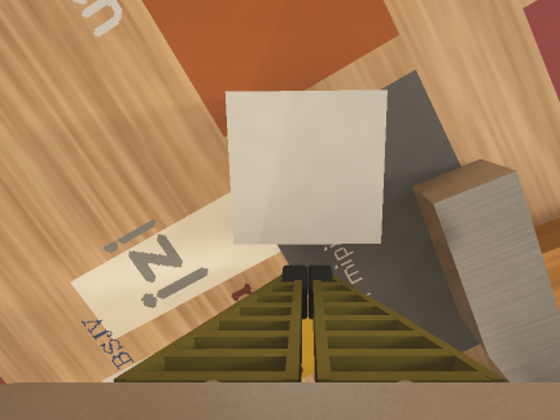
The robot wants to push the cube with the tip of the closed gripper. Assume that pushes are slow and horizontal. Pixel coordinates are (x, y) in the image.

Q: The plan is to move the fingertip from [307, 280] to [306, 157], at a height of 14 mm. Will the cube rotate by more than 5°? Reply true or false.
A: false

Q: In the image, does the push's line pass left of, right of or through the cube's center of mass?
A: Through it

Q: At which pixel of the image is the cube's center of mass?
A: [306, 160]
